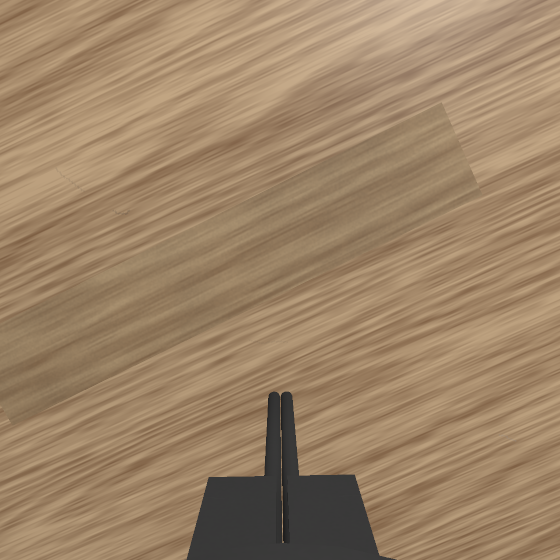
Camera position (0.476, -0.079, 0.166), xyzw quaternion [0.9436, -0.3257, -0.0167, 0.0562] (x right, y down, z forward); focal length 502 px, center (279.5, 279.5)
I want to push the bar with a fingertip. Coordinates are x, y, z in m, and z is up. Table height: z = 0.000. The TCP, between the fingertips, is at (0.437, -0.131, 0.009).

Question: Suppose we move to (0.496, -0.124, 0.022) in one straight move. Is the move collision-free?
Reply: Yes
